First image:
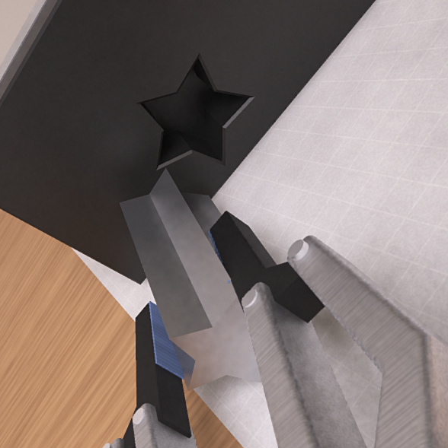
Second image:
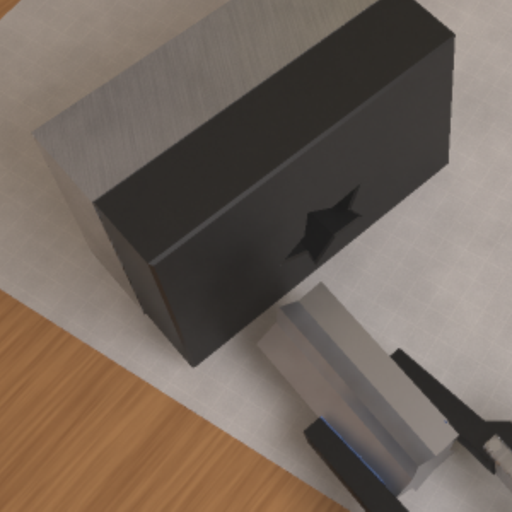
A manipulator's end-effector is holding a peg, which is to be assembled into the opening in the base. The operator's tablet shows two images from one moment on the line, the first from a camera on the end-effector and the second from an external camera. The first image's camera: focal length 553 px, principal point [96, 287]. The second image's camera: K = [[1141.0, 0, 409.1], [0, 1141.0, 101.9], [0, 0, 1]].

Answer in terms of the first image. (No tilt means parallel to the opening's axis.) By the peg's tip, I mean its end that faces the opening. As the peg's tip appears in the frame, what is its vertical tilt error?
Tip tilted up
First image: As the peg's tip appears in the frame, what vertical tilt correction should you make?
Tip tilted down
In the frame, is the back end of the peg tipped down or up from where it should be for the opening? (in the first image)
down
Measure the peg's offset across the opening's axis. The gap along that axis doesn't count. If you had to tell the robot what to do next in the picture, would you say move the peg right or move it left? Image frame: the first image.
I'd say move it right.
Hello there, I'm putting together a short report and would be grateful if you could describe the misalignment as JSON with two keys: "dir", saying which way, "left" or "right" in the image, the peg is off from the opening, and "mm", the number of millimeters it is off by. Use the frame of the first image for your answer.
{"dir": "left", "mm": 14.3}
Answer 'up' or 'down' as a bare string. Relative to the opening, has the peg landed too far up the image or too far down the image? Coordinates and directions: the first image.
down
